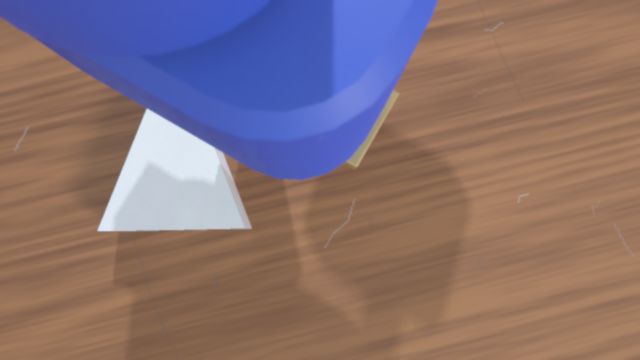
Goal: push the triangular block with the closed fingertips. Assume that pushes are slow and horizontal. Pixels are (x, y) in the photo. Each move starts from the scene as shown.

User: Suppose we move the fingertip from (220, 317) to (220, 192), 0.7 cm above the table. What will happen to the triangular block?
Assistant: It slides, and turns counterclockwise by about 30° (seen from above).

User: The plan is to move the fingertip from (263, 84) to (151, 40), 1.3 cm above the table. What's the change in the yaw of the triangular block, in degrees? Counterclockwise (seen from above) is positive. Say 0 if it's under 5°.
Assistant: 17

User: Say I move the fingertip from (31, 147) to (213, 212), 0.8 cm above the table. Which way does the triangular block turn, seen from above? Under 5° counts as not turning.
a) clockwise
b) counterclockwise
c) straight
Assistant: b

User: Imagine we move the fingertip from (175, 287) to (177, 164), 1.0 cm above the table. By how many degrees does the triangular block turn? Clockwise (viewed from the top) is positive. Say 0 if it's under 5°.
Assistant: 0

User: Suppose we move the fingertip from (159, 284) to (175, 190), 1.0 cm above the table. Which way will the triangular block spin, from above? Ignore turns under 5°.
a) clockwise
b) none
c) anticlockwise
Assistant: b

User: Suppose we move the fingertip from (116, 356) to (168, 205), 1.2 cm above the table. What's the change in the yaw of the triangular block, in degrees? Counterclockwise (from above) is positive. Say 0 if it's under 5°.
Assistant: 0

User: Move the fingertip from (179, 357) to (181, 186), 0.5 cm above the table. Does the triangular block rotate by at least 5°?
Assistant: No
